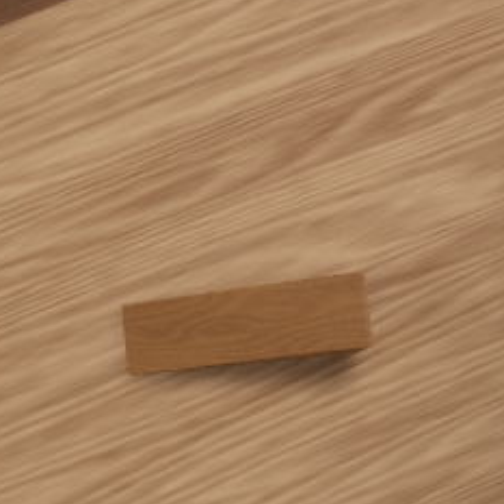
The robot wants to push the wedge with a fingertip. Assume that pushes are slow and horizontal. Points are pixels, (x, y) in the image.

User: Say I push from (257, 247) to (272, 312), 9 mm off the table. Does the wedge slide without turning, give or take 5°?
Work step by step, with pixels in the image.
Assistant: In the image, it goes mostly down.
The center of mass is at (273, 323).
The push's line passes through the center of mass.
Pushing down, through the center of mass, slides it with almost no turn.
Answer: Yes.
